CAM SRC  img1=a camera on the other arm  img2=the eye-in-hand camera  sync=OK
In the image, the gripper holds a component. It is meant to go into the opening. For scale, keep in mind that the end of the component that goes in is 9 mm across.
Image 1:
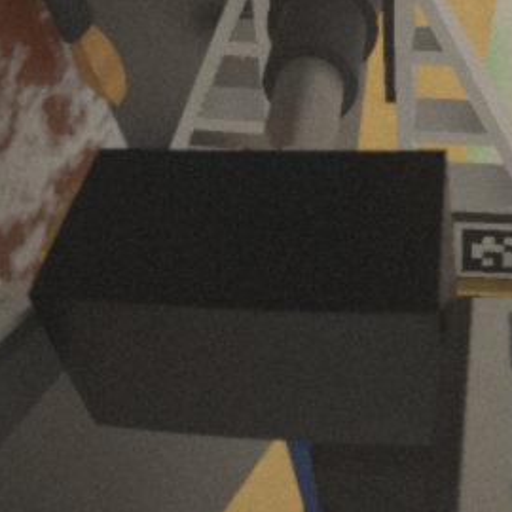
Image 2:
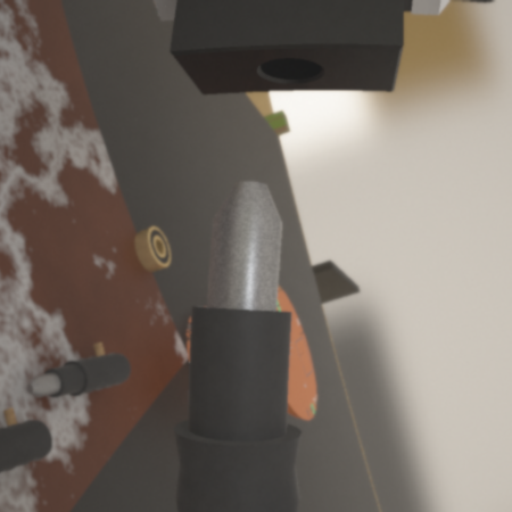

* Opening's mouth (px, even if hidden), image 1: (283, 219)
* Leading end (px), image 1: (294, 159)
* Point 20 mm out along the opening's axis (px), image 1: (314, 97)
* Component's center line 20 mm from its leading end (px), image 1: (313, 70)
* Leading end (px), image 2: (251, 184)
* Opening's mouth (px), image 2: (290, 71)
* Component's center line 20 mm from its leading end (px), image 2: (240, 339)
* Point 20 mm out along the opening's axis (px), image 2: (285, 199)
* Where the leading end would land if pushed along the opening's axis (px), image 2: (259, 49)
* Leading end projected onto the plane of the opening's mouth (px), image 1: (264, 280)
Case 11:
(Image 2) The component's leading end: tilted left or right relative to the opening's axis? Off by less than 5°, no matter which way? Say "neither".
neither
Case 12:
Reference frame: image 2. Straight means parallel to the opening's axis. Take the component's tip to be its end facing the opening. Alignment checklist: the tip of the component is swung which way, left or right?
right
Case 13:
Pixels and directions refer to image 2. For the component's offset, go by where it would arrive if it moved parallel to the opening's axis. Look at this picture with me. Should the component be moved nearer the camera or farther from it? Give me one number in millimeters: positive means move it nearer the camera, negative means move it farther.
-8 mm
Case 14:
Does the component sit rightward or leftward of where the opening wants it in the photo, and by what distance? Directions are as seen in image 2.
Leftward, 5 mm
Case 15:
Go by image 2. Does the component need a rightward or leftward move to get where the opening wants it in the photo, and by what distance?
Rightward, 5 mm
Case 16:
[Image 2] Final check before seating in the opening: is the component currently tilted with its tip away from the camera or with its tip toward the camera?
It is tilted with its tip 1.6° away from the camera.
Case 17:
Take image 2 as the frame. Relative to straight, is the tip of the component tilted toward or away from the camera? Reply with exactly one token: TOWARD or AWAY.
AWAY
